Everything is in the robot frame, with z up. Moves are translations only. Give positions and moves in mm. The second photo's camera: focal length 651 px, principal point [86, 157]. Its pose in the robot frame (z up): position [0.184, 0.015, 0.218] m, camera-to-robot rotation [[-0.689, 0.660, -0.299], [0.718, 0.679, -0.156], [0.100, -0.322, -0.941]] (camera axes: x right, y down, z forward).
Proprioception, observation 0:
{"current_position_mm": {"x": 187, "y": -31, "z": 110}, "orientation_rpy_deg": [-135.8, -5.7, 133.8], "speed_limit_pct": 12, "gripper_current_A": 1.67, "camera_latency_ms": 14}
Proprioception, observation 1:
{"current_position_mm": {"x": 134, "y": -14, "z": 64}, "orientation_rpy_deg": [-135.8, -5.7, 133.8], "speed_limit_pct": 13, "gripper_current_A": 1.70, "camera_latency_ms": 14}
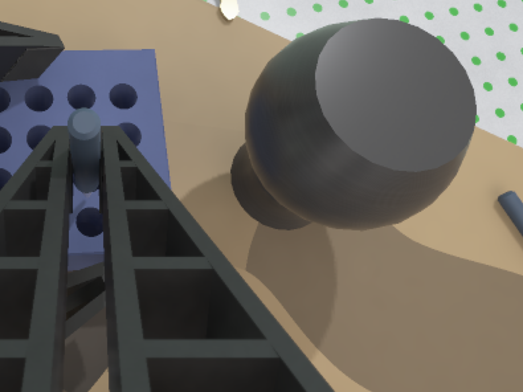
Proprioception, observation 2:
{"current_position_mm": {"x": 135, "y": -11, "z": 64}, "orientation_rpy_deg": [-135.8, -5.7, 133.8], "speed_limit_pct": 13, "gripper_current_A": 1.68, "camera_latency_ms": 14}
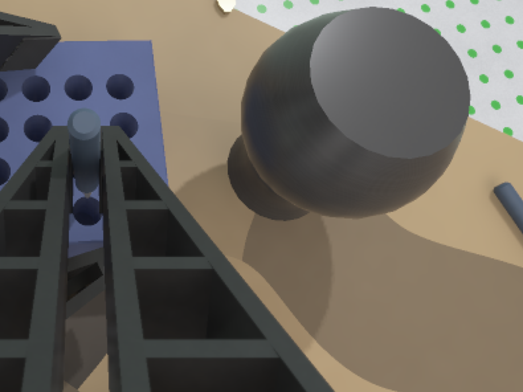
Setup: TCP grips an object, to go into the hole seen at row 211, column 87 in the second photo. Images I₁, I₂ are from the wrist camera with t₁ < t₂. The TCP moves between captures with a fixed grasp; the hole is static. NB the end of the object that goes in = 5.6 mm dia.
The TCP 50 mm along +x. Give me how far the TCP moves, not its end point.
{"x": 50, "y": 0, "z": 0}
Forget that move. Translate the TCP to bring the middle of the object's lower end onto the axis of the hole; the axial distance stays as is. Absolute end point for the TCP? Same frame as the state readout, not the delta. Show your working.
Now at {"x": 135, "y": -11, "z": 64}
Move by {"x": 3, "y": 3, "z": 0}
x: 135 + 3 = 138
y: -11 + 3 = -8
z: 64 + 0 = 64
Final answer: {"x": 138, "y": -8, "z": 64}
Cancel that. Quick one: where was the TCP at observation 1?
{"x": 134, "y": -14, "z": 64}
